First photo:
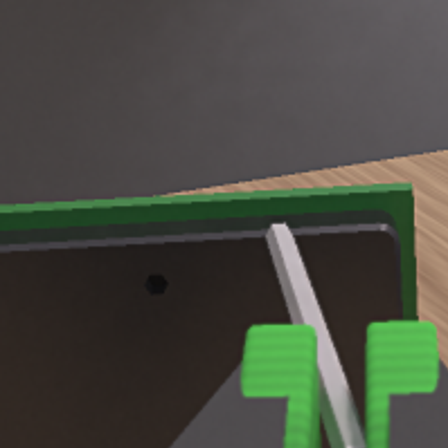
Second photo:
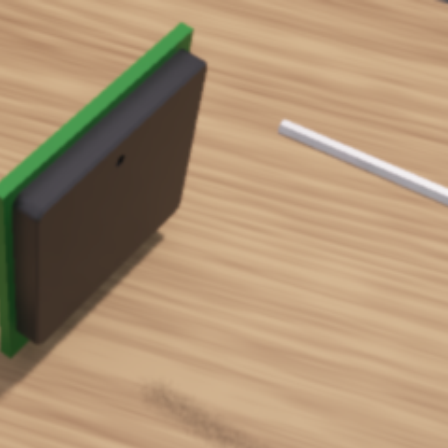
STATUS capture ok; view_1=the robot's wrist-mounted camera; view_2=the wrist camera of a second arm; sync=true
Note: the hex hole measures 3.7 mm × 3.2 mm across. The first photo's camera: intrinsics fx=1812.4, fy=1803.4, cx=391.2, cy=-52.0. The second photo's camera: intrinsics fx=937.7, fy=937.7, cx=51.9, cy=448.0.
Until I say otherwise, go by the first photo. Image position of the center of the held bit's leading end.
[278, 234]
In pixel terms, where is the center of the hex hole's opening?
[156, 284]
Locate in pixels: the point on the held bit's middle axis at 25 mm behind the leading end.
[295, 284]
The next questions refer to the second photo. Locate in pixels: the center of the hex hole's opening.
[120, 160]
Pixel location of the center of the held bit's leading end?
[280, 126]
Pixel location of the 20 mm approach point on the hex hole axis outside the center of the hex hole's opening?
[185, 201]
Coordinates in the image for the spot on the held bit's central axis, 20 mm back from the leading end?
[360, 161]
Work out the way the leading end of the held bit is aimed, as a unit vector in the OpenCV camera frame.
[-0.81, -0.49, 0.31]
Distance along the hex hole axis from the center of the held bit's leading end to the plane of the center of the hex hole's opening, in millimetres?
30.5 mm
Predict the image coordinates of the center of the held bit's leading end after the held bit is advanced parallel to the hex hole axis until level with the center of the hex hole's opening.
[174, 65]
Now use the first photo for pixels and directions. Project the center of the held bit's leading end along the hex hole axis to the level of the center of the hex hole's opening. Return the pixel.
[277, 170]
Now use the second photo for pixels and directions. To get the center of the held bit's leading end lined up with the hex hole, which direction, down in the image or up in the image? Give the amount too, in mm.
25.1 mm down
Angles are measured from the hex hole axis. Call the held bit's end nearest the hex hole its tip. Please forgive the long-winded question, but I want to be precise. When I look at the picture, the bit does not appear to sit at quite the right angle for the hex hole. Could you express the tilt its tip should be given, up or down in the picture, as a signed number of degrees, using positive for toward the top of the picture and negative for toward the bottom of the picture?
+6.0°
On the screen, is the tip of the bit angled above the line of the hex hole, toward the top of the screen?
No
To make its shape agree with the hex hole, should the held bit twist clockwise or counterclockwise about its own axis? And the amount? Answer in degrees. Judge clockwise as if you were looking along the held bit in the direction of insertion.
0.7° counterclockwise
